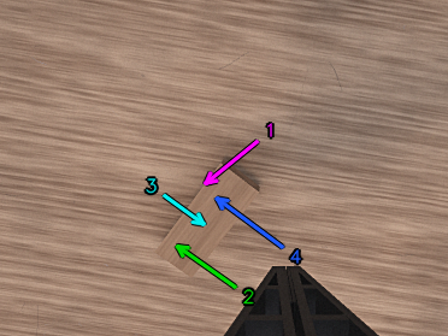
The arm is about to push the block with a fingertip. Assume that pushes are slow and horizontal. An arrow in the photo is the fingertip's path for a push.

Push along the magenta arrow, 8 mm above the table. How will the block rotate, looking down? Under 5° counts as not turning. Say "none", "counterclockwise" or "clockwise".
counterclockwise
